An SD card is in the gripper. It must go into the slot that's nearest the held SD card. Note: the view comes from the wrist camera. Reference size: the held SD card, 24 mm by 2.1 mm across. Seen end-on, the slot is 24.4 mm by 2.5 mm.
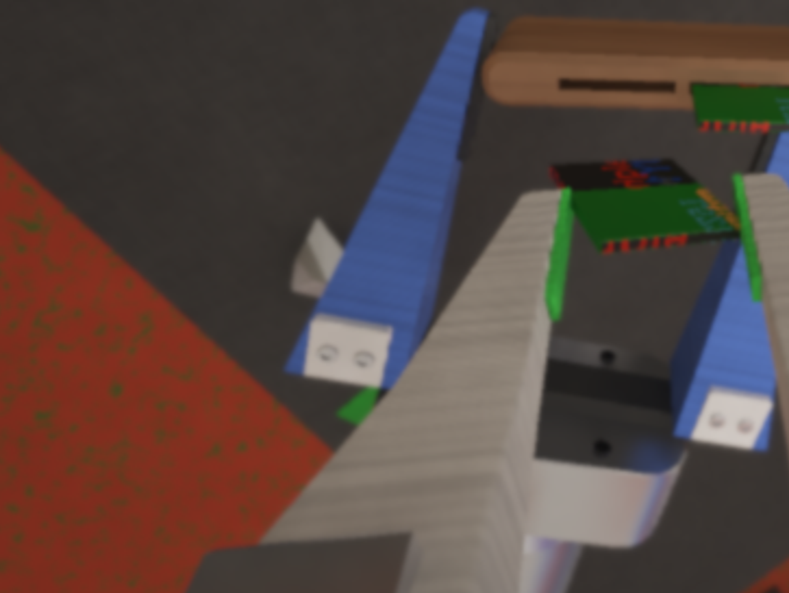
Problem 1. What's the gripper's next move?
Tilt the SD card's rear end 19° left and 8° away from the camera, pivoting on its leading end. Turn it 5° counterclockwise, as seen from its rear end. Move the SD card 9.1 mm towards the camera. Then slide it straight in.
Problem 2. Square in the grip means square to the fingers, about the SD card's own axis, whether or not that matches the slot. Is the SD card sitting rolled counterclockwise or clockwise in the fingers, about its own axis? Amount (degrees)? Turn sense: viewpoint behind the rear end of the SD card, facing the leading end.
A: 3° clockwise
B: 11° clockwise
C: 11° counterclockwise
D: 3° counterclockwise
B
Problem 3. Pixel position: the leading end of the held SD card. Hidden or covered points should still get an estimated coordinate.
(612, 166)
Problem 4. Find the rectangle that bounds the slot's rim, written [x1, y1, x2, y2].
[558, 78, 675, 93]
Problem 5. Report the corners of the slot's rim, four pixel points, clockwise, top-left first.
(558, 78), (675, 82), (675, 93), (558, 90)
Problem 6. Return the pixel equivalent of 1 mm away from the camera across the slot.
4.4
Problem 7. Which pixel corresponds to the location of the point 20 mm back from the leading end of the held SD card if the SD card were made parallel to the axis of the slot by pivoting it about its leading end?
(608, 223)
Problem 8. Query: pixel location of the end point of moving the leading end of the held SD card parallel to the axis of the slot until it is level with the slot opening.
(616, 125)
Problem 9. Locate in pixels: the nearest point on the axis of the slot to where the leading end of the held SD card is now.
(614, 122)
